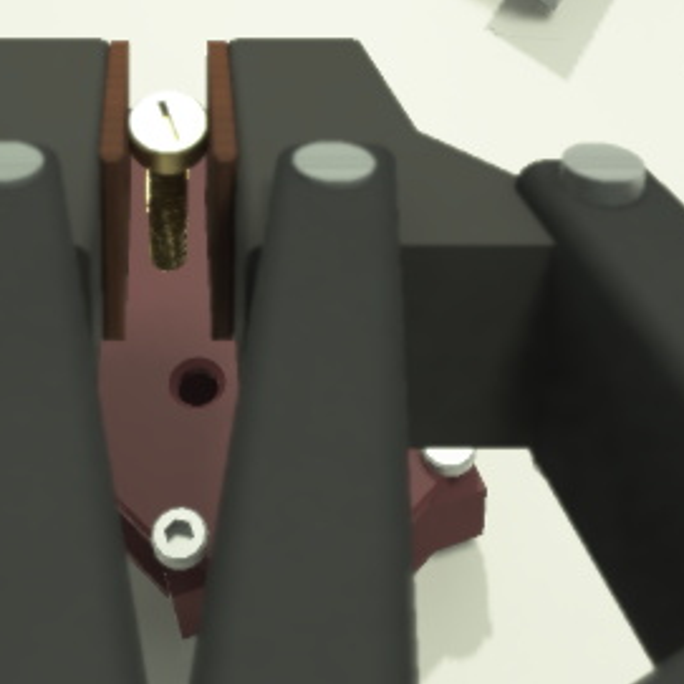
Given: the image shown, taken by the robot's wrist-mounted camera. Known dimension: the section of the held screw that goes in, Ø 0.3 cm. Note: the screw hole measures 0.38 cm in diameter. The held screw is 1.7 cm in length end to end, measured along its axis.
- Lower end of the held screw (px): x=168, y=255
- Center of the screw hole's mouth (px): x=197, y=382
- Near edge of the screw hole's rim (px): x=200, y=401
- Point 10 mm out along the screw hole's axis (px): x=185, y=322
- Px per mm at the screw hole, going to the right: 11.1
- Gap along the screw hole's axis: 23.9 mm
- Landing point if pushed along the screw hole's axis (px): x=197, y=411
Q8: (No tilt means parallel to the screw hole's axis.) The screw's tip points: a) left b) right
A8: a
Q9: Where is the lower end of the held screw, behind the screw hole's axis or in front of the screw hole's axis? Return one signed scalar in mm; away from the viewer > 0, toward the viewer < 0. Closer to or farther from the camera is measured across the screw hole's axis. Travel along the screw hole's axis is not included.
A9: -2.8
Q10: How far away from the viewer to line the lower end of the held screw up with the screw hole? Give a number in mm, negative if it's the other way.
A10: 2.8
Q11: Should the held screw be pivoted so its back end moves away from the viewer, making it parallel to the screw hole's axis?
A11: Yes
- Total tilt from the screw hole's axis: 7 degrees
